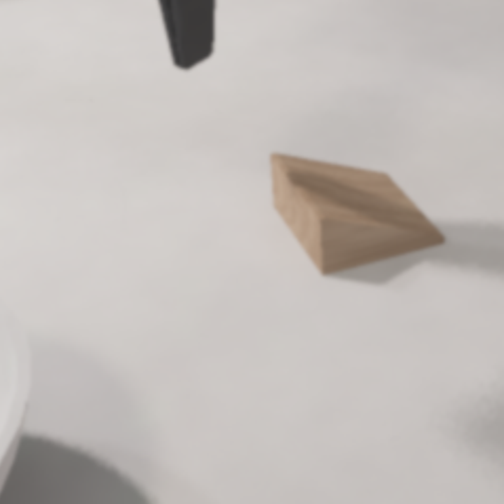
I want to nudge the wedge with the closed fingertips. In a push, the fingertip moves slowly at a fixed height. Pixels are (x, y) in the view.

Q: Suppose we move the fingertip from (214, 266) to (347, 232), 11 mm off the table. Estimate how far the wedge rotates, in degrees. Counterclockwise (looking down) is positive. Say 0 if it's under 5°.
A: 30
